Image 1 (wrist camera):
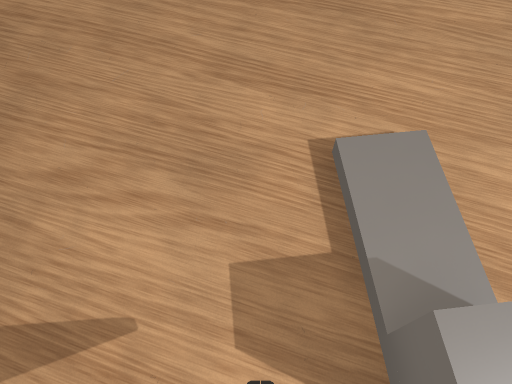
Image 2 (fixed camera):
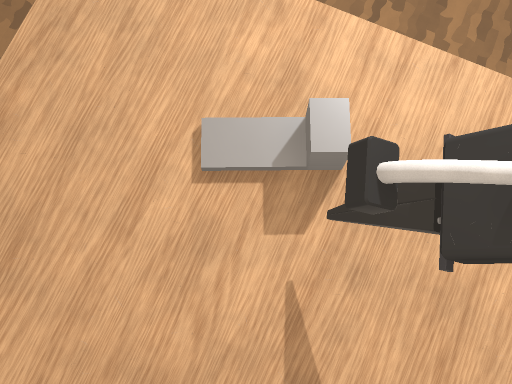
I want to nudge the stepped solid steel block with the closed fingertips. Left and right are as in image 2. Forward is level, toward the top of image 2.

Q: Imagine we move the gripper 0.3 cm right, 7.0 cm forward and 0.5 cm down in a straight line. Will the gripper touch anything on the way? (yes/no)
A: yes
